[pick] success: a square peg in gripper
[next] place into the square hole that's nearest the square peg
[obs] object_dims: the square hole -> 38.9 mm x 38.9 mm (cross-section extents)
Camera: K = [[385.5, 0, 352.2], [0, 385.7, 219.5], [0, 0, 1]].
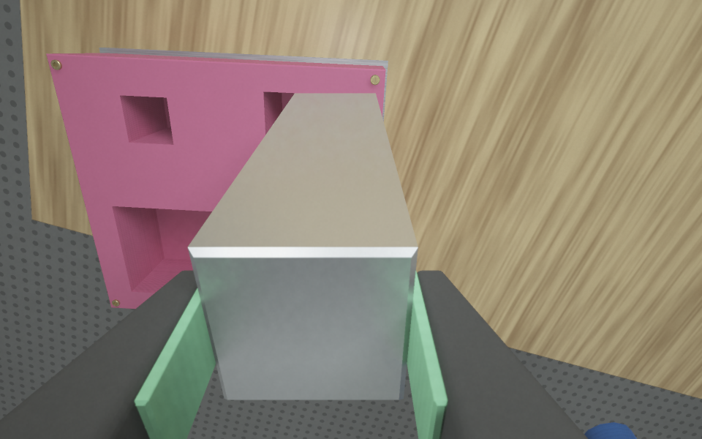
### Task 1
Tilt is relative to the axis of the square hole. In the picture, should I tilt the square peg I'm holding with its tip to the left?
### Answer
No
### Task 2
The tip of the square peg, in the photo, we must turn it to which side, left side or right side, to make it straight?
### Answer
right
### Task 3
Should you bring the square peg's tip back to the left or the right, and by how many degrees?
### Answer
The right, 2°
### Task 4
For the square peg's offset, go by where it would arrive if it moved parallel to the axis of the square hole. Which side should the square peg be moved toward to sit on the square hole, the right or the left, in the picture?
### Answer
left
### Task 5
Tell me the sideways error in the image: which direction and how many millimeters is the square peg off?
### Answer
Right, 25 mm
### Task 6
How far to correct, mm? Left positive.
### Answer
25 mm
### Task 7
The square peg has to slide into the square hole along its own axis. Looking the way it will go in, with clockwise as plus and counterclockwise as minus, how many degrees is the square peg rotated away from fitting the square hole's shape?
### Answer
-2°
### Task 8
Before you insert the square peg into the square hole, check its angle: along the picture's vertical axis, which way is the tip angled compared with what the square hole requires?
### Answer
Up
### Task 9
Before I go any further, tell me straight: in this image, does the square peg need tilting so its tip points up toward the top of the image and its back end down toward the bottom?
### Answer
No
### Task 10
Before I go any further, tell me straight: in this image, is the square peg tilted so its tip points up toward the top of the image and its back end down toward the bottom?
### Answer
Yes
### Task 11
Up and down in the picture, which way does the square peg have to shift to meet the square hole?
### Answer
Down
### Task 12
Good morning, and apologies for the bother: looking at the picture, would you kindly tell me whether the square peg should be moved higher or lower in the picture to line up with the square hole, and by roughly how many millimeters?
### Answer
Lower, by 4 mm
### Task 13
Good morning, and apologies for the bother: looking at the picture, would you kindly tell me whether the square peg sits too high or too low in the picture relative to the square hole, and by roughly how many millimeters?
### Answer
Too high, by 4 mm
